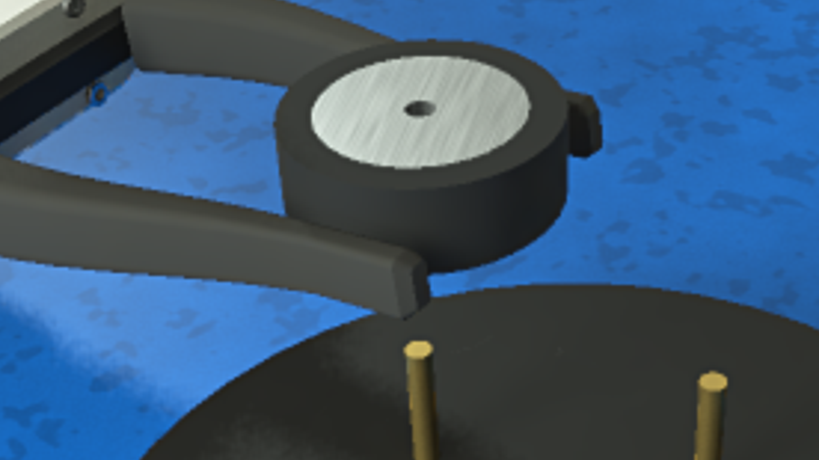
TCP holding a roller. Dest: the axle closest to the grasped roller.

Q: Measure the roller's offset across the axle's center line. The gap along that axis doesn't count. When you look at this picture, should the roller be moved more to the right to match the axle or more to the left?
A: left

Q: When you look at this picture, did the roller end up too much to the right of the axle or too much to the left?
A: right

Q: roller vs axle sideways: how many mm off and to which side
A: 2.8 mm, right

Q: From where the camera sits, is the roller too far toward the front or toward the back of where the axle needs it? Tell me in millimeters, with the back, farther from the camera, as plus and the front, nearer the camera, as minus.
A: +5.3 mm
